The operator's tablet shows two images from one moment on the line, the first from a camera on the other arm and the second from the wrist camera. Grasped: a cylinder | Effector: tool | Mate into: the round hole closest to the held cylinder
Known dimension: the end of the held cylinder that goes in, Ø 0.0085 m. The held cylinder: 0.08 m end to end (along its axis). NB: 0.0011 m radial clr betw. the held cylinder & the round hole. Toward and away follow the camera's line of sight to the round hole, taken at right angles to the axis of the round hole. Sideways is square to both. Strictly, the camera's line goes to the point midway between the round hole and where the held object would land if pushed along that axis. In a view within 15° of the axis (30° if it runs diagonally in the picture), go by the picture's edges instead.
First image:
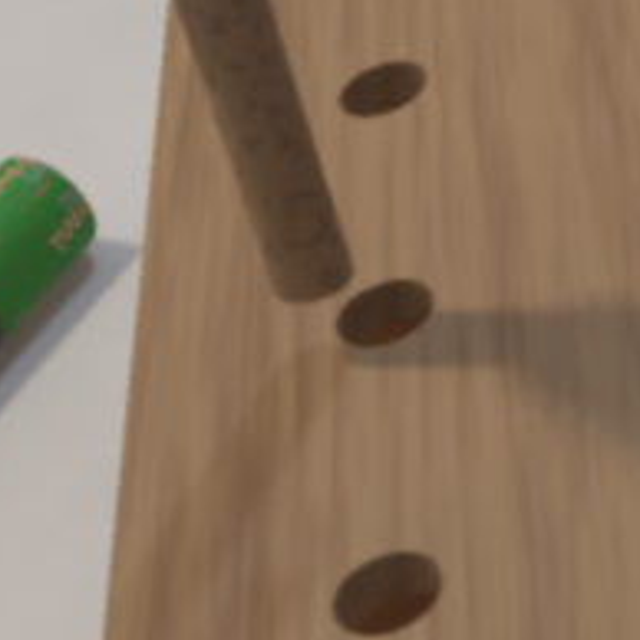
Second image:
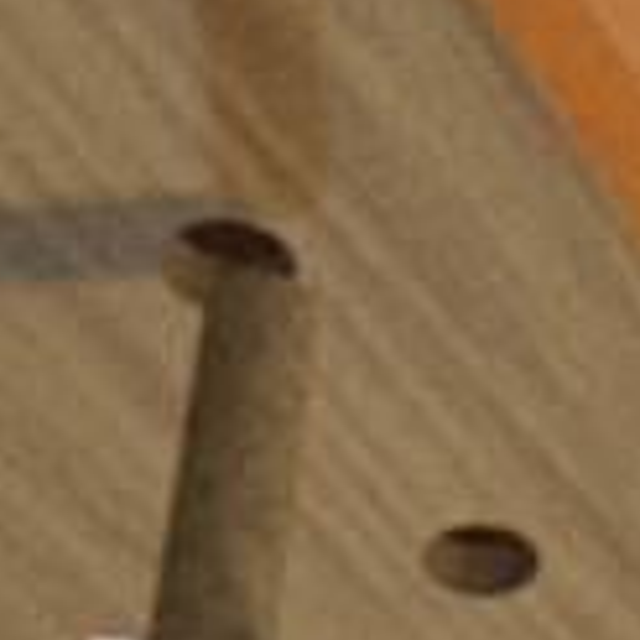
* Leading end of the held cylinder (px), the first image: (313, 279)
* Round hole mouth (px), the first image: (384, 312)
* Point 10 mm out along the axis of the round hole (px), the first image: (352, 239)
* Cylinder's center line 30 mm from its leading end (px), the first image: (229, 22)
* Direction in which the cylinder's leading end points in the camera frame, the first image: [0.16, 0.79, 0.59]
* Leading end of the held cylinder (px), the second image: (262, 306)
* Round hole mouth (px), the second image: (228, 267)
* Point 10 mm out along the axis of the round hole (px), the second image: (214, 364)
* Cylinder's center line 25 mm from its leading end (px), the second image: (217, 601)
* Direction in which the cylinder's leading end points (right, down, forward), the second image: [0.04, -0.76, 0.64]
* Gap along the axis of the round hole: 8 mm
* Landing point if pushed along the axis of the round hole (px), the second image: (271, 233)
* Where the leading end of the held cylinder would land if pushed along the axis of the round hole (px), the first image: (338, 335)
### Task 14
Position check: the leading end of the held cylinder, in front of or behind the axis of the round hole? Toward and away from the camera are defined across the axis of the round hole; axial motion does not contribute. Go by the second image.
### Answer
In front
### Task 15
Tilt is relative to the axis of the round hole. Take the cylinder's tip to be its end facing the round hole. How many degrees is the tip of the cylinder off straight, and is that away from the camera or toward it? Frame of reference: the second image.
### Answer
6°, toward the camera
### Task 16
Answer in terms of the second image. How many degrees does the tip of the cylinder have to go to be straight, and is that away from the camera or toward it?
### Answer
6°, away from the camera
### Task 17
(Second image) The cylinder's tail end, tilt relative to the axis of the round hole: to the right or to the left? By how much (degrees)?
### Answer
Left, 1°
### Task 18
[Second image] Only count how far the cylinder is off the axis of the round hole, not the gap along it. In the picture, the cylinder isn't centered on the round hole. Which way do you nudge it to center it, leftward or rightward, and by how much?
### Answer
Leftward, 3 mm
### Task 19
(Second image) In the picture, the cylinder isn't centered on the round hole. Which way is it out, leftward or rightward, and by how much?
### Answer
Rightward, 3 mm
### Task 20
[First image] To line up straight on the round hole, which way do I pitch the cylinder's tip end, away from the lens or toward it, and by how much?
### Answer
Away from the lens, 3°
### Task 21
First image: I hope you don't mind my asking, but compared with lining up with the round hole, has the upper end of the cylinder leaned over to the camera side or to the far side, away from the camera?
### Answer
Far side
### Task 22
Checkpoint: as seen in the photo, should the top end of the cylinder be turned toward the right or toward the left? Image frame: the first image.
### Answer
left
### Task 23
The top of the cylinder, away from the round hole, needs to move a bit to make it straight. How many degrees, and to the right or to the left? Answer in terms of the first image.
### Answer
5° to the left
